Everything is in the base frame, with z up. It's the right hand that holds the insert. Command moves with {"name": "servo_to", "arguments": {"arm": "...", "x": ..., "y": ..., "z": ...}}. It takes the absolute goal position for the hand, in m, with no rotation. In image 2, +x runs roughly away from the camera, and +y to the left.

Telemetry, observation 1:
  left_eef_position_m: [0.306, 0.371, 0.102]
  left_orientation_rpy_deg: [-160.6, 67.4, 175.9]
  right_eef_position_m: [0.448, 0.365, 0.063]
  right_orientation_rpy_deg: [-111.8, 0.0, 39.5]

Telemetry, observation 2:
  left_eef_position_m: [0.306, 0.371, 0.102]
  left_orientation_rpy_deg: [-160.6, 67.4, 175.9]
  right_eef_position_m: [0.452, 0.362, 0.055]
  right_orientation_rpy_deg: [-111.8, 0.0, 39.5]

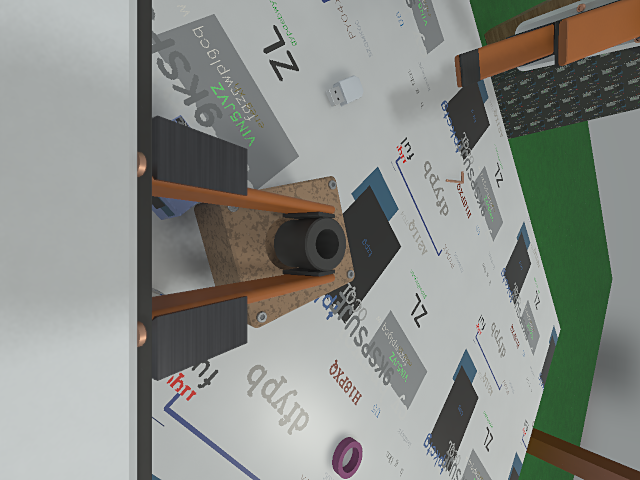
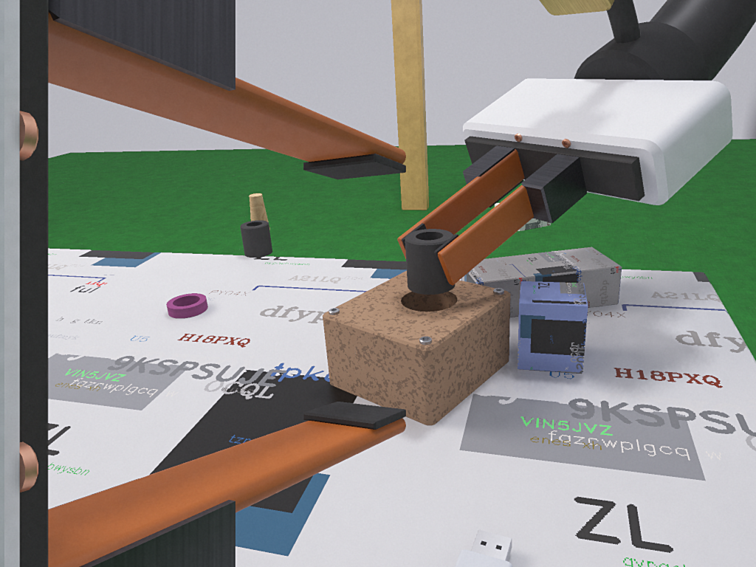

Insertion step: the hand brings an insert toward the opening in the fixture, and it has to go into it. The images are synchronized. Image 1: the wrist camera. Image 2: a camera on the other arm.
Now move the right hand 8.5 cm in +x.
{"name": "servo_to", "arguments": {"arm": "right", "x": 0.537, "y": 0.362, "z": 0.055}}
